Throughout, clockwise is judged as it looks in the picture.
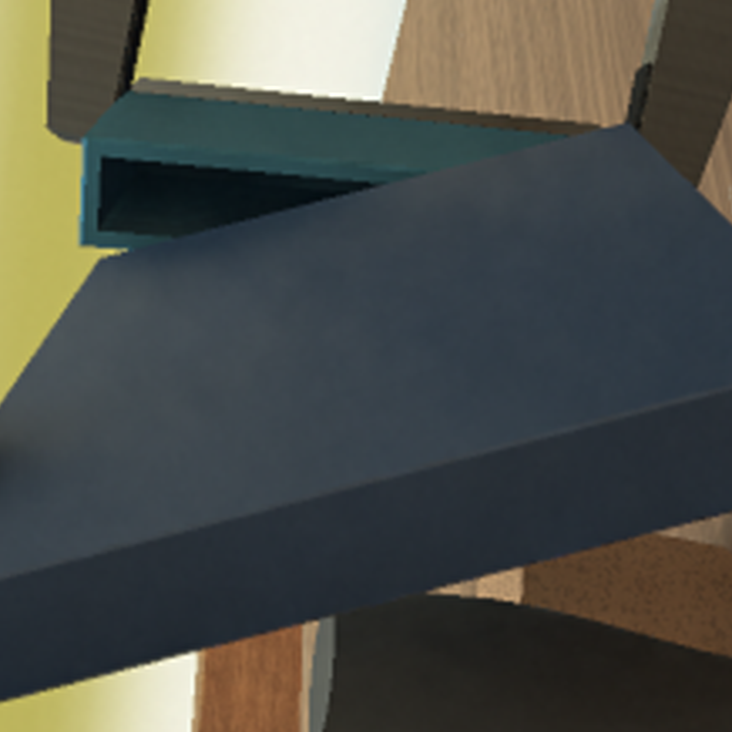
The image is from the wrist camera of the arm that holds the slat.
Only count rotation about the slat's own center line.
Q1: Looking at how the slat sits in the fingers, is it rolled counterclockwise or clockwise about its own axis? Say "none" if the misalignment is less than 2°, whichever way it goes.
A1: Counterclockwise
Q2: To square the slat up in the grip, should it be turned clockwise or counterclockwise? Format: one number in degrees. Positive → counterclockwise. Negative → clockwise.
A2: -14
